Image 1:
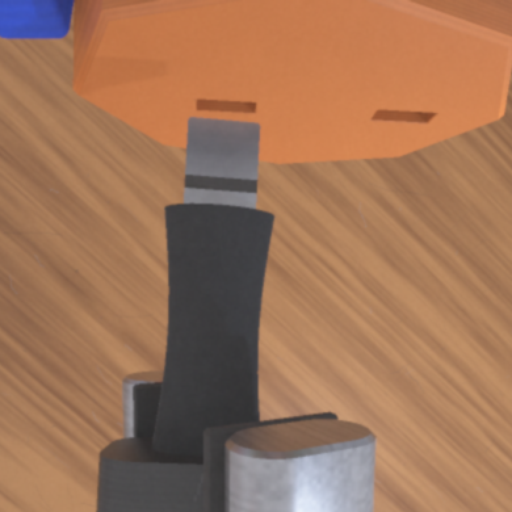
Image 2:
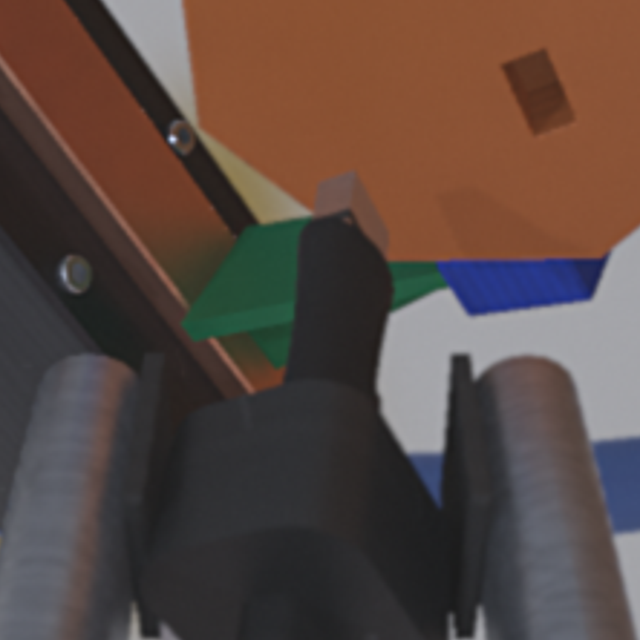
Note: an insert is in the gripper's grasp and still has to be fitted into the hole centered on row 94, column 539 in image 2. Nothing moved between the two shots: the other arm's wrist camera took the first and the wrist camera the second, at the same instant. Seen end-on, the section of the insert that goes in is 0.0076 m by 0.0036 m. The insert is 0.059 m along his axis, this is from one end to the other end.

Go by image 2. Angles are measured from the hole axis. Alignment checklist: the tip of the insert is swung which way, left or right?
right
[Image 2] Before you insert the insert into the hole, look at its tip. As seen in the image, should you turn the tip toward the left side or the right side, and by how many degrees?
The left side, 2 degrees
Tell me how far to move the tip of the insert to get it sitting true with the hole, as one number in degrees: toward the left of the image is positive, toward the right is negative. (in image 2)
2°
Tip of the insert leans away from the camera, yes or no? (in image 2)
No
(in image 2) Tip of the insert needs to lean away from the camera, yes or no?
Yes
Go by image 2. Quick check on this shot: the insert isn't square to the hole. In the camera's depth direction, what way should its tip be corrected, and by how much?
Away from the camera, 3°
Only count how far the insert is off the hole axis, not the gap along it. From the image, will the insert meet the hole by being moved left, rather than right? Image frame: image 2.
No
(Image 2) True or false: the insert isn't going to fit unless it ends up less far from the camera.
True
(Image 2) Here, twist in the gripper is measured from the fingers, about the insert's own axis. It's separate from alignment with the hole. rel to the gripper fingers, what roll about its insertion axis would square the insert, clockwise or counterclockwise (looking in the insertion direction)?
clockwise
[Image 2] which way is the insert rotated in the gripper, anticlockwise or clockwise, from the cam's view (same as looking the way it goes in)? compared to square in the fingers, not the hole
anticlockwise
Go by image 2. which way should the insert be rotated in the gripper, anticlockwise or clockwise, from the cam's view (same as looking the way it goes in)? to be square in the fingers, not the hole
clockwise
